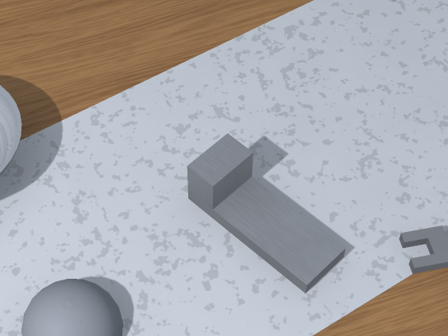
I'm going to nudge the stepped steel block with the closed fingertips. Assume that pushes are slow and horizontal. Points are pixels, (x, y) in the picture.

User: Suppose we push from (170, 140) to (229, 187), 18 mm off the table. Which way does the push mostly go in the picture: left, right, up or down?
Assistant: right

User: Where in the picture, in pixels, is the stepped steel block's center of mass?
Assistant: (248, 204)

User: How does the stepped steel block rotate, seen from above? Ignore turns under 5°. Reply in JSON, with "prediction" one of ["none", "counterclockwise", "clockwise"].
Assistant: {"prediction": "none"}
